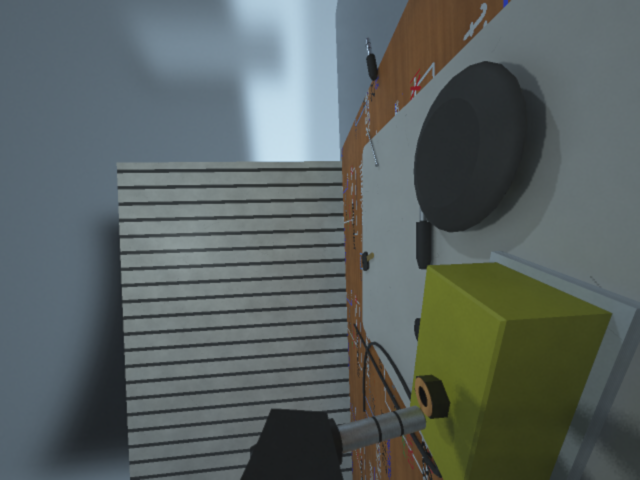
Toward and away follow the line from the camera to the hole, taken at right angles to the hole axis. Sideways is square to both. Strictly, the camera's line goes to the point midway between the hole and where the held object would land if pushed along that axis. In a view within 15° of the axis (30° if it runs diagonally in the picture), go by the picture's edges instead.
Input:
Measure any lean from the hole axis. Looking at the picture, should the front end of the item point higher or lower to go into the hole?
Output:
lower

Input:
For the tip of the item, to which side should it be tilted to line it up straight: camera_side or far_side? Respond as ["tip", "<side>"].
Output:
["tip", "camera_side"]

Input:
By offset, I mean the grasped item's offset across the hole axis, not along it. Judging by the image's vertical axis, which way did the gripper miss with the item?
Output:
Down

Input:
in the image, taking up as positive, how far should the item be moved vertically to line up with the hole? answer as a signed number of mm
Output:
+5.8 mm

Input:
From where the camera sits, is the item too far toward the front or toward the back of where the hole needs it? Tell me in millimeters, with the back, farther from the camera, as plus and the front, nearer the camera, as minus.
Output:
-15.3 mm

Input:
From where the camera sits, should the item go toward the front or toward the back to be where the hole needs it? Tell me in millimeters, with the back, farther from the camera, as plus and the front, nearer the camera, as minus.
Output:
+15.3 mm
